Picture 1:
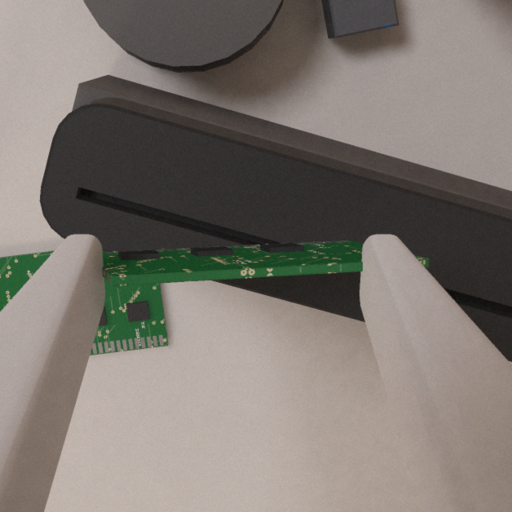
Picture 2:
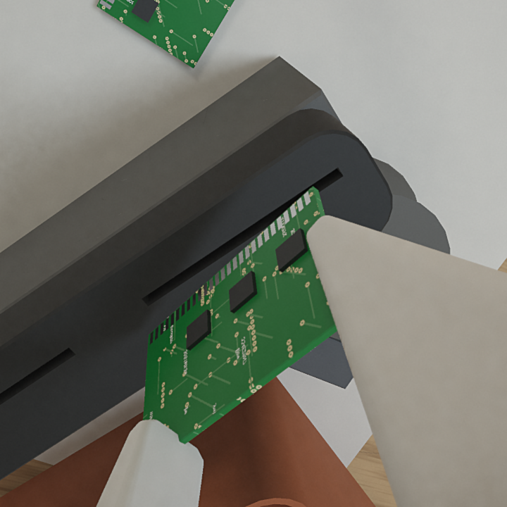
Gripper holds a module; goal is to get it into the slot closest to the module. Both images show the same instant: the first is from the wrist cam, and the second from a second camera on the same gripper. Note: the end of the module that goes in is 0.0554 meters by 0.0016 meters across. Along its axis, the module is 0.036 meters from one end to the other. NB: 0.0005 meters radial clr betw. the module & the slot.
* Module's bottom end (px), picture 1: x=223, y=250
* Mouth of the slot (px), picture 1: x=202, y=227
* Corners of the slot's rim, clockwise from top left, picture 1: x=78, y=186, x=327, y=255, x=323, y=266, x=75, y=198
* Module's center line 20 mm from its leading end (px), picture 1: x=251, y=260
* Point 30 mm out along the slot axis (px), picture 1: x=201, y=261
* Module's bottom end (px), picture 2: x=226, y=268
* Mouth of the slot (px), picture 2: x=240, y=238
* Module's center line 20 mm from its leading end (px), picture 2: x=230, y=335
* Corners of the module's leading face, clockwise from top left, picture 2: x=150, y=332, x=309, y=188, x=315, y=192, x=155, y=335
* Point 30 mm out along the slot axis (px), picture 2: x=259, y=300
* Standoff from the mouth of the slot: 11.5 mm
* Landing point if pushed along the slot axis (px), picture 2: x=221, y=246
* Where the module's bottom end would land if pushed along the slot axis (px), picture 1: x=222, y=237
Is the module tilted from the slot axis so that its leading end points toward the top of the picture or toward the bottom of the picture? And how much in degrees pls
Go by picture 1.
Down, 7 degrees
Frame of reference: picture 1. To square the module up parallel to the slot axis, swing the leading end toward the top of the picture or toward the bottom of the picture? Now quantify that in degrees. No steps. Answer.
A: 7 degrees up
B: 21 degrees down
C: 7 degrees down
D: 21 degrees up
A
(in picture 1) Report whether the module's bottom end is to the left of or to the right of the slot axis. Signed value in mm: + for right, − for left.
4.4
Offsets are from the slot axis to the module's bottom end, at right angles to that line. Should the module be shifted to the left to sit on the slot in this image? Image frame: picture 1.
Yes
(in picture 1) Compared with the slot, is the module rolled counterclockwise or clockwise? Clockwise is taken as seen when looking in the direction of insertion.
Counterclockwise
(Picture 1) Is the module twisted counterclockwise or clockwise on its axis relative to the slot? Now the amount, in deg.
Counterclockwise, 16 degrees
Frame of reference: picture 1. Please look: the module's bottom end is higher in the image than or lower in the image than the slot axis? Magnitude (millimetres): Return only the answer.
Lower, 2.4 mm
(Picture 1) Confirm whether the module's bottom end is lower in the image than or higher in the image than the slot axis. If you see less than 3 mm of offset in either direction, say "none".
none
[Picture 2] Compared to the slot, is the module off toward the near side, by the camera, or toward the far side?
Toward the far side, 0.7 mm.
